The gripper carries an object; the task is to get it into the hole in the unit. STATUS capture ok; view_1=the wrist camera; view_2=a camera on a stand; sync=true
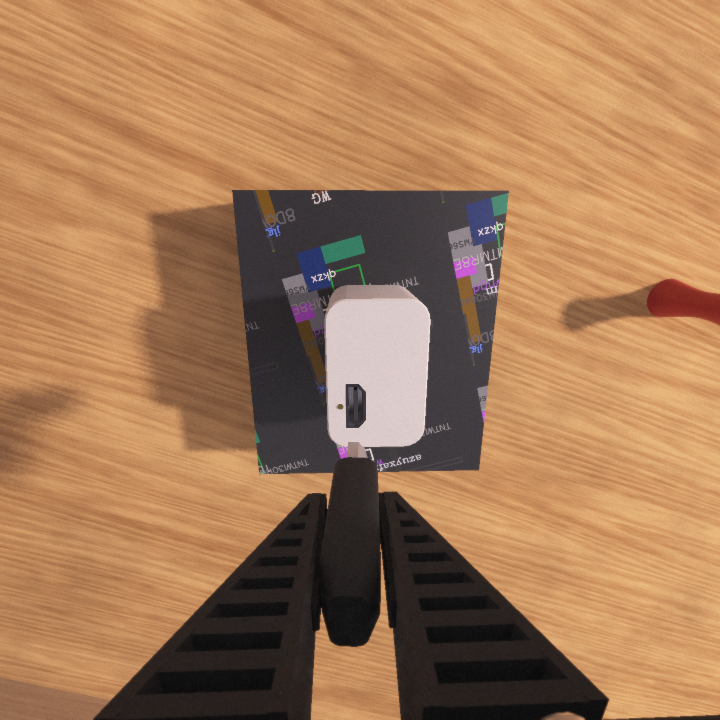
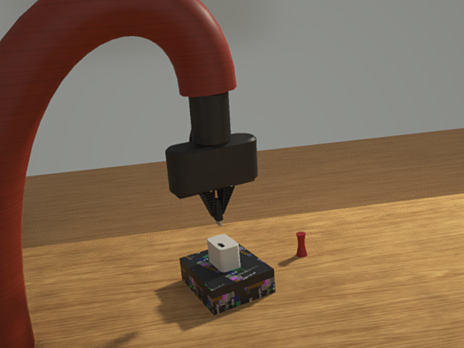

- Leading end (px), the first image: (357, 465)
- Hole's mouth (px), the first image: (355, 406)
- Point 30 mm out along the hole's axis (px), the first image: (357, 452)
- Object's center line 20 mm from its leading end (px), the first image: (354, 518)
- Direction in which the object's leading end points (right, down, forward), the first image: [0.02, -0.30, 0.95]
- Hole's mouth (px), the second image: (221, 245)
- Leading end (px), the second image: (219, 224)
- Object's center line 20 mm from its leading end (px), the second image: (217, 212)
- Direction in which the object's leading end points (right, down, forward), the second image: [0.13, 0.94, 0.30]
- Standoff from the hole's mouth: 34.2 mm
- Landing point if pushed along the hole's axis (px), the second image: (221, 245)
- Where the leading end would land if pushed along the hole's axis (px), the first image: (355, 409)
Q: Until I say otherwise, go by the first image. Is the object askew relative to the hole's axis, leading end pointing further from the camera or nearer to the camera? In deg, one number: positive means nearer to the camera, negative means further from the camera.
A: 0
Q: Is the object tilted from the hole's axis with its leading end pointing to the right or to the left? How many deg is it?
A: 3° right
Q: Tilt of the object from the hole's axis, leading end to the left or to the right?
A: Right
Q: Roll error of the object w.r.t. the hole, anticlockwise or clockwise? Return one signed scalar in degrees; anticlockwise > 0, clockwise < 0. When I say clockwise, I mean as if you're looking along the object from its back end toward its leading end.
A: 0
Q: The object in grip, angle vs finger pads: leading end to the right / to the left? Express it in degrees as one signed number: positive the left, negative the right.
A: -3
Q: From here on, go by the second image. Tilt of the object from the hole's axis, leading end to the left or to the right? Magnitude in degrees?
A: 3° right
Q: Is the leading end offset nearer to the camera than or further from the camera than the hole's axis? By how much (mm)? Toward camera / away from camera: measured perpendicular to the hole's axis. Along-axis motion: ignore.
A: 1.2 mm nearer
